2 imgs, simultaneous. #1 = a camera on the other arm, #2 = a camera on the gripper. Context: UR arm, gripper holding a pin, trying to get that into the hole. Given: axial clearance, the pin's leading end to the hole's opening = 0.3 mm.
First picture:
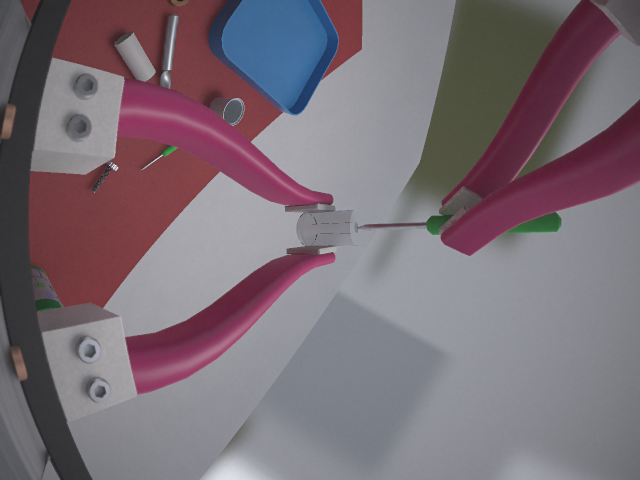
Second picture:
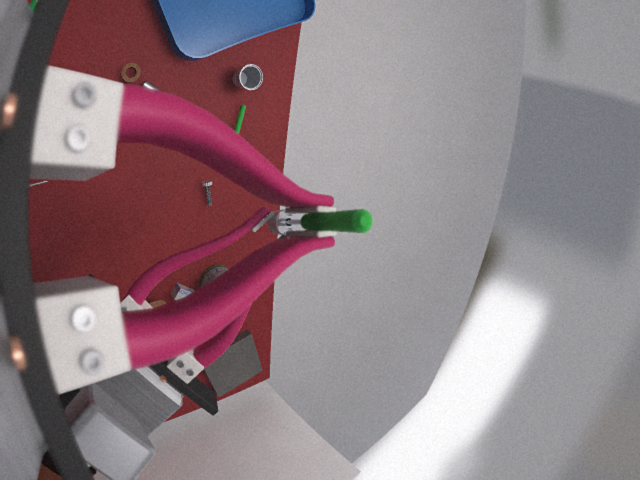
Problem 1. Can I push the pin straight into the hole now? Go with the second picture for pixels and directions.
Yes. It's lined up and straight, so guide it straight in.

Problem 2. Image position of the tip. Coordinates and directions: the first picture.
(357, 227)

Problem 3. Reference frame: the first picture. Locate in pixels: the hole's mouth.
(356, 227)

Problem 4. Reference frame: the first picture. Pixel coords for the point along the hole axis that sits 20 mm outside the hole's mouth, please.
(402, 226)

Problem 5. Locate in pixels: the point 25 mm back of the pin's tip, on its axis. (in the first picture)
(415, 225)

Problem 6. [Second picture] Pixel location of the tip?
(289, 222)

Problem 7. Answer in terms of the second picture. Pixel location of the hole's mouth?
(288, 222)

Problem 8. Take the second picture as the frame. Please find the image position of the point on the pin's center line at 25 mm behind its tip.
(303, 221)

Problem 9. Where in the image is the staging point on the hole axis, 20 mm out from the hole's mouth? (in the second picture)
(299, 221)

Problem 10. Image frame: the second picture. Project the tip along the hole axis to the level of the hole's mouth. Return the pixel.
(288, 222)

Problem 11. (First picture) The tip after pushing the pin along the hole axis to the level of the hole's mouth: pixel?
(356, 227)
